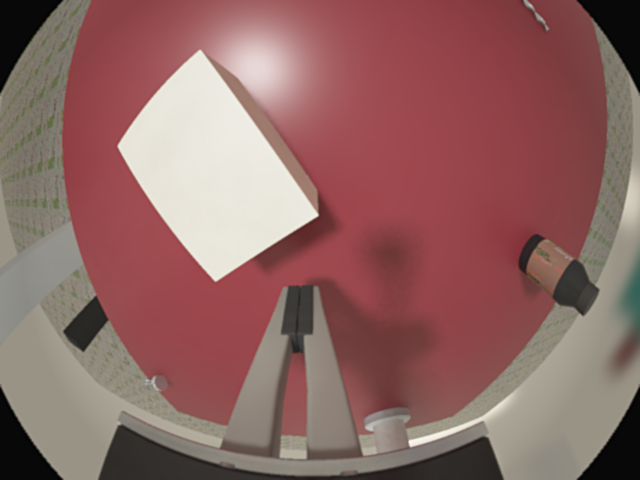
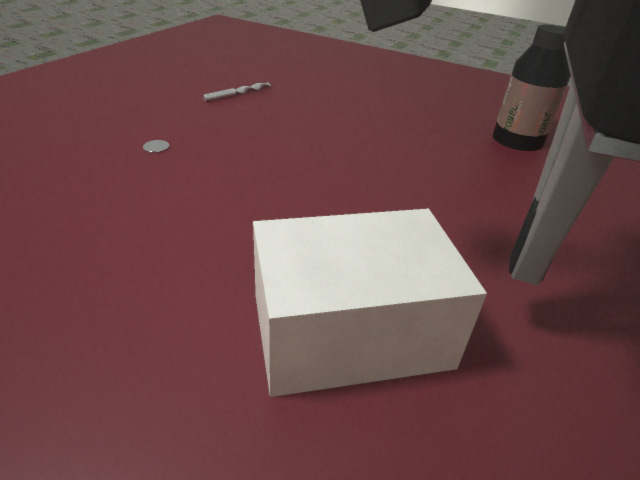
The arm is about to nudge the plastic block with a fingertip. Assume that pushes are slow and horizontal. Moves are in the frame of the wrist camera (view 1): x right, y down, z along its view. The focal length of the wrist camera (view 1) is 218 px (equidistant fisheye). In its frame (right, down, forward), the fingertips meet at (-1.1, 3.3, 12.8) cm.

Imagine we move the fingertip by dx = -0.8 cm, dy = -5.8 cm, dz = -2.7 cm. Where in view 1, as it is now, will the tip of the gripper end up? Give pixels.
(280, 188)

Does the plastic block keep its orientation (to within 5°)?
No

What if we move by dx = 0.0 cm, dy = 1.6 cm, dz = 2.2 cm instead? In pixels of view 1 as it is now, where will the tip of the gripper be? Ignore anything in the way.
(304, 309)

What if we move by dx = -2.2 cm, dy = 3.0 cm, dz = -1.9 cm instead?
(261, 352)

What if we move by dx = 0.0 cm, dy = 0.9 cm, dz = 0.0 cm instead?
(301, 309)

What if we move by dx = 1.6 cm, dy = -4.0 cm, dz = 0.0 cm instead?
(328, 229)

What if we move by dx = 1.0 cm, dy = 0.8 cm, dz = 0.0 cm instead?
(318, 308)

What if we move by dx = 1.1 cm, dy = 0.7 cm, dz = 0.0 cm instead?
(319, 307)

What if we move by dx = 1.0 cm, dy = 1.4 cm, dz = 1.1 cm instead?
(317, 311)

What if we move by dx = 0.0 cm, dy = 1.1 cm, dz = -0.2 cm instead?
(301, 313)
